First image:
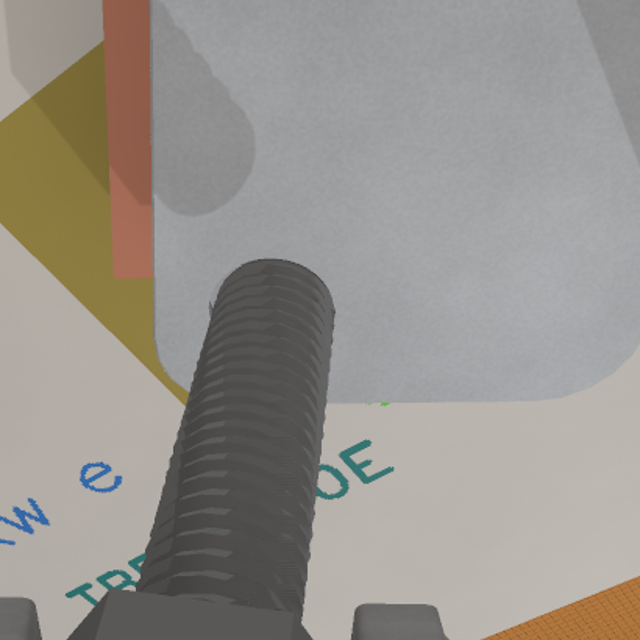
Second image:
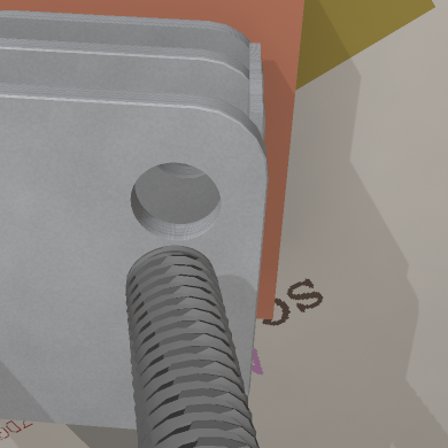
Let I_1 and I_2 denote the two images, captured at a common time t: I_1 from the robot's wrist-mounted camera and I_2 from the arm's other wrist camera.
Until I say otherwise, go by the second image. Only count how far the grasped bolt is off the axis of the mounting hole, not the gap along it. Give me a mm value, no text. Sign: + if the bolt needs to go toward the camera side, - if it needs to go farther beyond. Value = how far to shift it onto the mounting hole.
10
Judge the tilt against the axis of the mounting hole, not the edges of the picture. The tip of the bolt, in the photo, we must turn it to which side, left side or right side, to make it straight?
right
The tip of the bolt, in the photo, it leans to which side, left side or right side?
left
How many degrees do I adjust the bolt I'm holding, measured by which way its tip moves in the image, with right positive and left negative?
12°
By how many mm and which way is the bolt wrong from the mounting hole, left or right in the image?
2 mm right
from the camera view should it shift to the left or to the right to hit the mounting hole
to the left
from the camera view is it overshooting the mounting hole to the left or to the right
to the right
